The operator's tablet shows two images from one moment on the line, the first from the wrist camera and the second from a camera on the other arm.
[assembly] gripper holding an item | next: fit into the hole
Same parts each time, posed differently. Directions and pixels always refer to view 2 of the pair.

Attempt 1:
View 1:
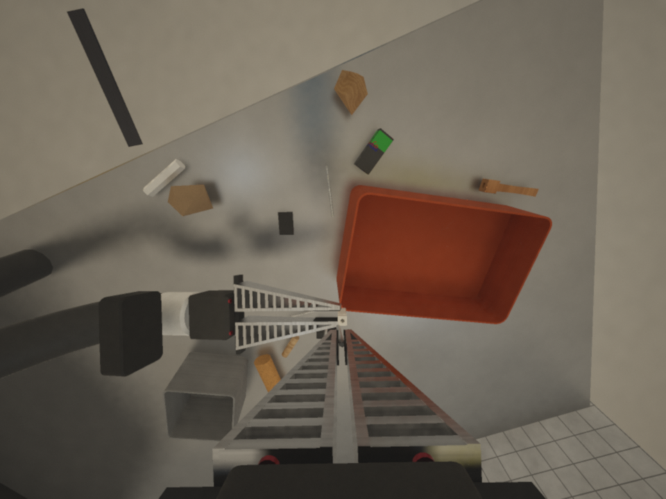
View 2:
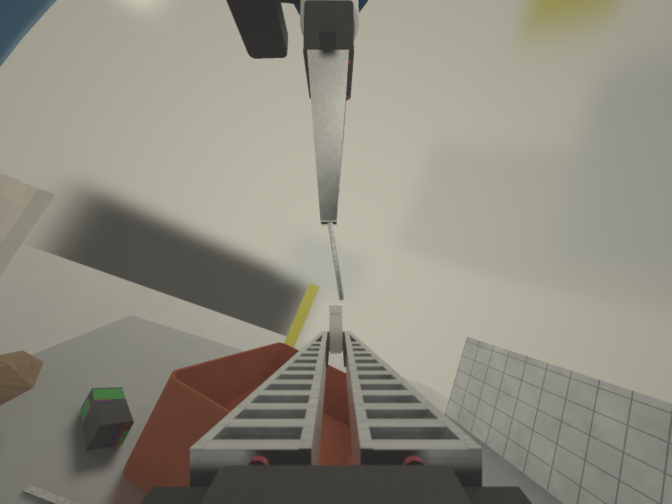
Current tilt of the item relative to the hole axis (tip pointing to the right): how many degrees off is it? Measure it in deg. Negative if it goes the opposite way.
9

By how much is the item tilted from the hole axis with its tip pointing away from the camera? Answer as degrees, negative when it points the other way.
-2

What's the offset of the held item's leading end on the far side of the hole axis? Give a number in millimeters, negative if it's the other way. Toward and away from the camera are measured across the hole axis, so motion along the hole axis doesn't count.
-4.1

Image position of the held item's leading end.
[341, 300]

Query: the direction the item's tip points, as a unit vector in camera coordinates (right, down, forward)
[0.15, 0.97, -0.18]

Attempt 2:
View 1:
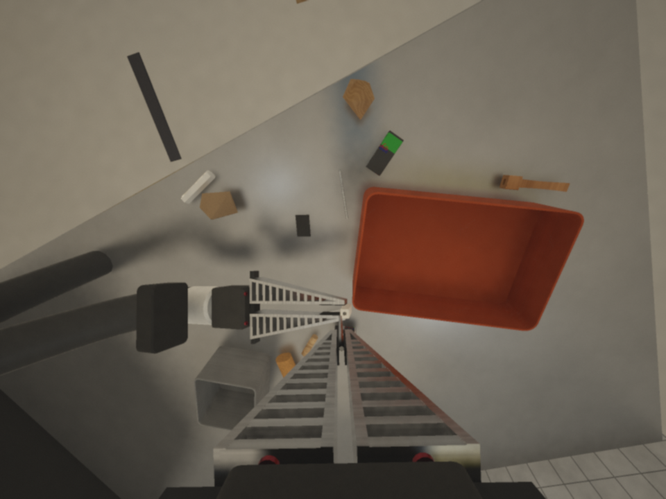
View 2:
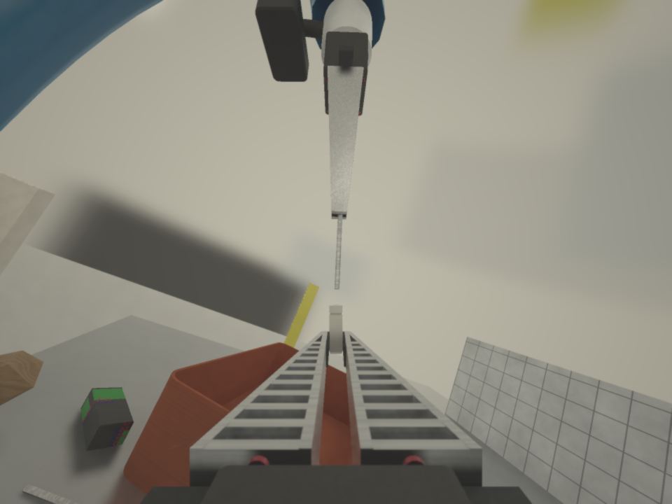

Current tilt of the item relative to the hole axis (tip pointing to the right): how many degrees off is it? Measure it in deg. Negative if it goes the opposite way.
-3

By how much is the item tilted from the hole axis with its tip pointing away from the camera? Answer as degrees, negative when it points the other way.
-8

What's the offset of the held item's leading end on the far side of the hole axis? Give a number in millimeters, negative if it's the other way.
-2.7

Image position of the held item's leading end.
[336, 289]

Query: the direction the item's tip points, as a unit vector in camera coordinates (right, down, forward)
[-0.05, 0.96, -0.28]

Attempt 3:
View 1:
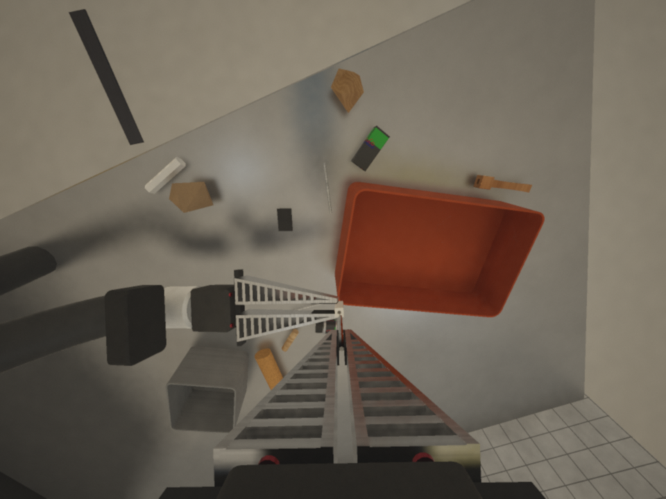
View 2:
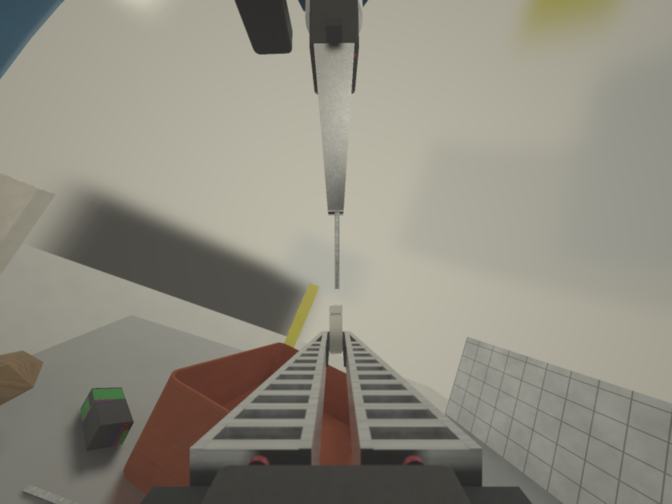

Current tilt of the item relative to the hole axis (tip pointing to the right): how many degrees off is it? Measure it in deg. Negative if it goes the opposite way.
0

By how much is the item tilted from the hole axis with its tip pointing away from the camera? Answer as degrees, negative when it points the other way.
0

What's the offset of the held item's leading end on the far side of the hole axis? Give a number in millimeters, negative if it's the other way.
0.9

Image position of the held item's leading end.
[337, 289]

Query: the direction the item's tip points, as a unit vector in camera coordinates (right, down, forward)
[0.00, 0.99, -0.14]

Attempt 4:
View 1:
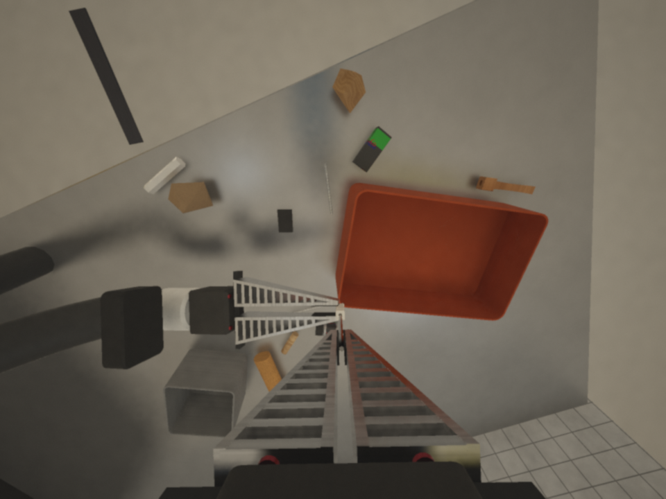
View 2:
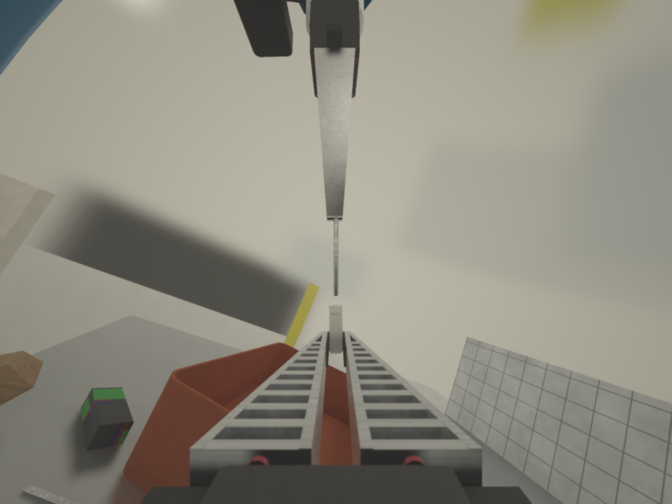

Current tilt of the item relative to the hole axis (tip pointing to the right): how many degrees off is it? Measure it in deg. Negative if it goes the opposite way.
0

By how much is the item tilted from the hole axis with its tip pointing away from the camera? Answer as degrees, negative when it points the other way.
0

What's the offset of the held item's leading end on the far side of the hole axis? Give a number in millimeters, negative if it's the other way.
0.0

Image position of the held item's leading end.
[335, 296]

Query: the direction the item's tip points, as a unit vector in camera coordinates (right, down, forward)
[0.00, 0.99, -0.14]

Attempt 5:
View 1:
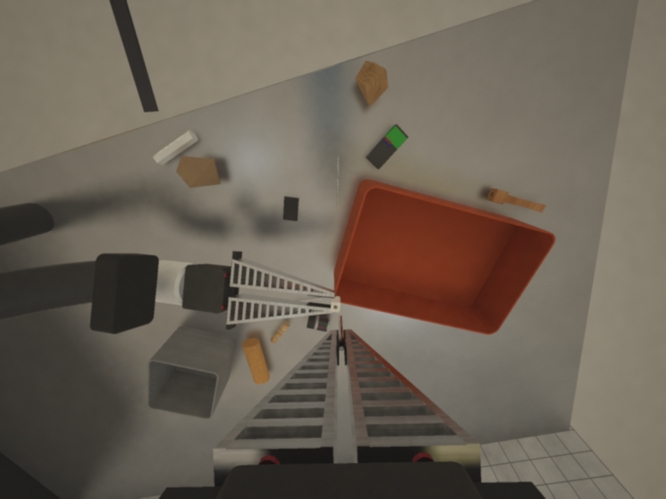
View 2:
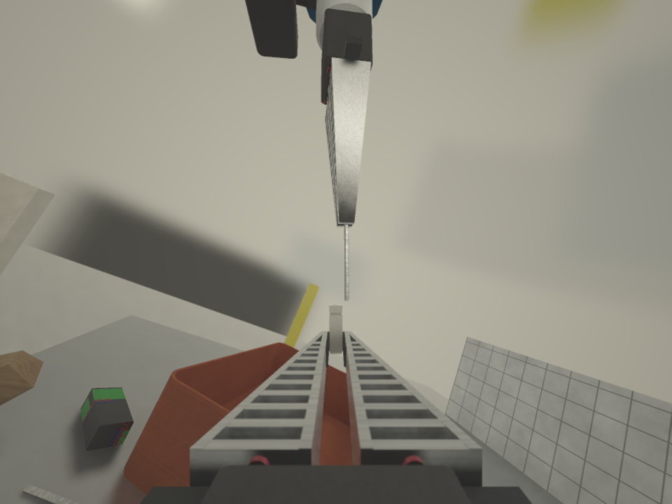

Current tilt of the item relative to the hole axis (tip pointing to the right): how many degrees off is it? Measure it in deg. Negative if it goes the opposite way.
0

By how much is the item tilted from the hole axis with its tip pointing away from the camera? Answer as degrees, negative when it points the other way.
0

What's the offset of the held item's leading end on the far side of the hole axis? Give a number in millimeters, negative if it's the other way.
5.5

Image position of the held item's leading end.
[346, 300]

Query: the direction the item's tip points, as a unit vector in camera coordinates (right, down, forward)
[0.00, 0.99, -0.14]
